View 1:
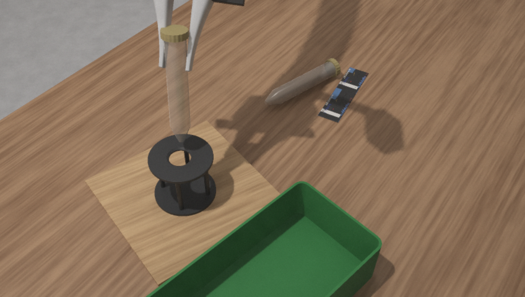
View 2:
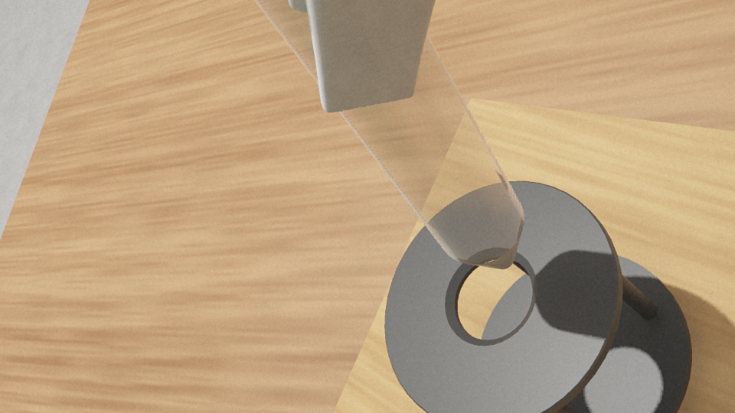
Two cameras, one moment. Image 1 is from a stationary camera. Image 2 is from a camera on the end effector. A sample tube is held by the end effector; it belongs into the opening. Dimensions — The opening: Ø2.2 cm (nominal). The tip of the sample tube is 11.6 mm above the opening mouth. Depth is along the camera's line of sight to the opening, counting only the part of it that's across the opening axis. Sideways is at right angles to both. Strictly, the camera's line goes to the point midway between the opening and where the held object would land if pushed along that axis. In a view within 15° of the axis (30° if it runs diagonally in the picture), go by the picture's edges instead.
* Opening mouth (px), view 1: (179, 156)
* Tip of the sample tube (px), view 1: (181, 141)
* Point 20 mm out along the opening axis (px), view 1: (177, 142)
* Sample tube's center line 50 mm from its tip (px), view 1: (178, 97)
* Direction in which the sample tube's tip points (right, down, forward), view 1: [-0.03, 0.82, 0.57]
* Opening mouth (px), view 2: (489, 295)
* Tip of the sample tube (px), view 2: (503, 260)
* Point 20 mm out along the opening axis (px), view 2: (448, 268)
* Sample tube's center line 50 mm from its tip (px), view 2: (428, 143)
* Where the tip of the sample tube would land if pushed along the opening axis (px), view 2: (525, 276)
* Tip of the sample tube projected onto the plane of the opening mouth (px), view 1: (182, 149)

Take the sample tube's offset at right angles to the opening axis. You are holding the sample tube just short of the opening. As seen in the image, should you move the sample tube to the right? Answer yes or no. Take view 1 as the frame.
No

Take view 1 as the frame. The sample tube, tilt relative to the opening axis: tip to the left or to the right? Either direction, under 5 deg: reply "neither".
neither

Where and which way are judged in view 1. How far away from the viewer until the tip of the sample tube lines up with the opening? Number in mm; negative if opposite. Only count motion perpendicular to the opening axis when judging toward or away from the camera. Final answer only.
-9.9

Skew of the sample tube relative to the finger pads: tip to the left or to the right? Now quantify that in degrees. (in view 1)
Right, 4 deg

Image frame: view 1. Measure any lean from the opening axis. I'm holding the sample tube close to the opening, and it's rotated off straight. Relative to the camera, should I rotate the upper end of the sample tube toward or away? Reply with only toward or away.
toward

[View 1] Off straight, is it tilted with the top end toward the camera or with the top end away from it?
Top away
